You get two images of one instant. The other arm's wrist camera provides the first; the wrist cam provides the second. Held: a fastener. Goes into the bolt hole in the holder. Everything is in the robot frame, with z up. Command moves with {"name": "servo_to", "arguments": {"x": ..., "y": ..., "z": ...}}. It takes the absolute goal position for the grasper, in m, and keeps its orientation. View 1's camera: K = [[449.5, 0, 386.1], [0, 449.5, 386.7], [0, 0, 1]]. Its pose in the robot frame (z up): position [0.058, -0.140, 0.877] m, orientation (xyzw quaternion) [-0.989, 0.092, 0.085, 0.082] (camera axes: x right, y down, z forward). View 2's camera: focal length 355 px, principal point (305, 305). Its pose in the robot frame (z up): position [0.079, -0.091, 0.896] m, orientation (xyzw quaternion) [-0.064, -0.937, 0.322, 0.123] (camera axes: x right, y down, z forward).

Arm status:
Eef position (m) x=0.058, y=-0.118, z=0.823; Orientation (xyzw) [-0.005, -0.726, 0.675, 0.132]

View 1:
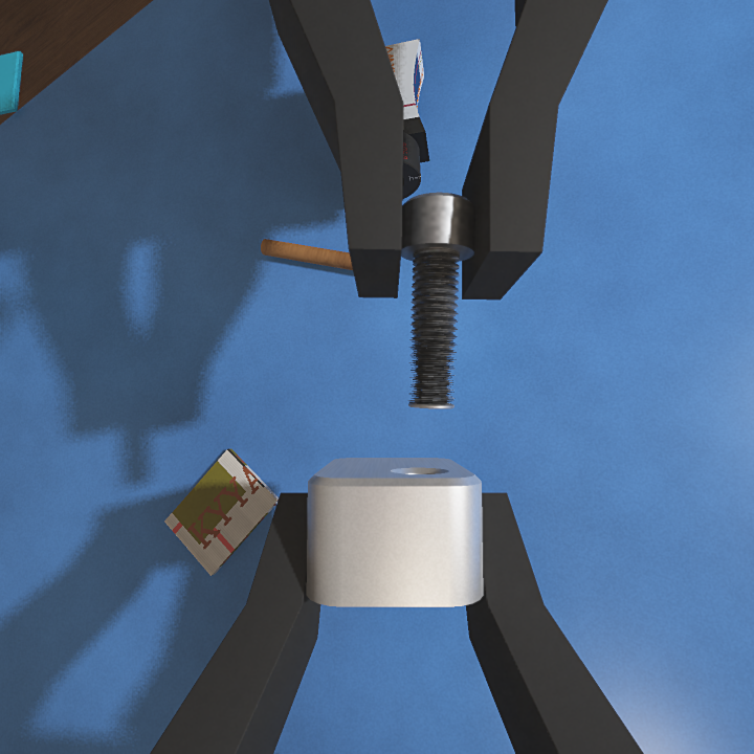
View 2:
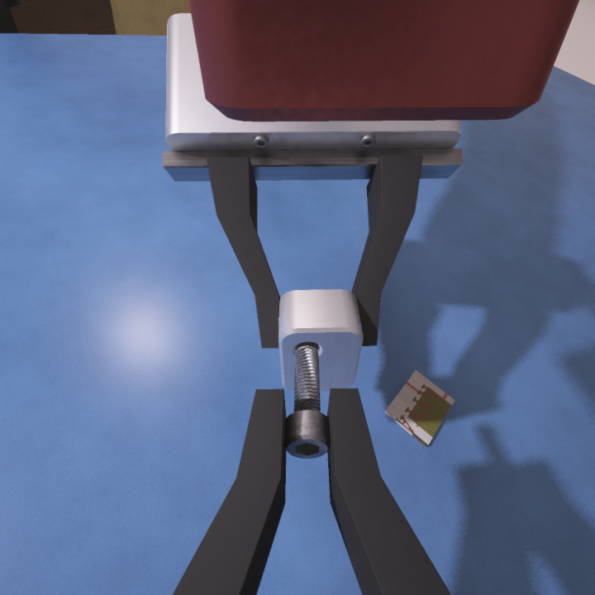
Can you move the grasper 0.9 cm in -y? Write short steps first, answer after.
Now at x=0.058, y=-0.118, z=0.823
Move by x=0.000, y=-0.009, z=0.000
x: 0.058 + 0.000 = 0.058
y: -0.118 - 0.009 = -0.127
z: 0.823 + 0.000 = 0.823
=> {"name": "servo_to", "arguments": {"x": 0.058, "y": -0.127, "z": 0.823}}
